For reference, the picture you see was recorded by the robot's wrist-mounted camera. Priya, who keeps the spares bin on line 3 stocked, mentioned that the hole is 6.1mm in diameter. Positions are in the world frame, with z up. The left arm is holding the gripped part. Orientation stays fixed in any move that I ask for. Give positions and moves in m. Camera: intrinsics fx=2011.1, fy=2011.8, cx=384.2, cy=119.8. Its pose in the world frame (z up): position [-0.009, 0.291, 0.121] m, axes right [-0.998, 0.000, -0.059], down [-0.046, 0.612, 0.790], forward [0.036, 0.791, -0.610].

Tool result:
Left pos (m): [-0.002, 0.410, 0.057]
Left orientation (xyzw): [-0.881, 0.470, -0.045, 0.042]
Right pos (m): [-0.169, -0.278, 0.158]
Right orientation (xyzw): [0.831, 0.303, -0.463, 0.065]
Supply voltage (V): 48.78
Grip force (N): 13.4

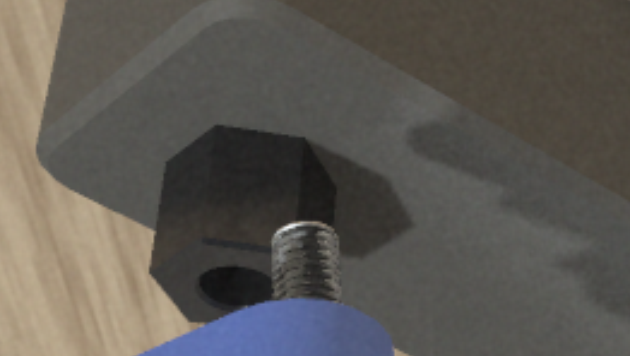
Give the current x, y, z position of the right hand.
[-0.169, -0.278, 0.158]
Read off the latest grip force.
13.4 N
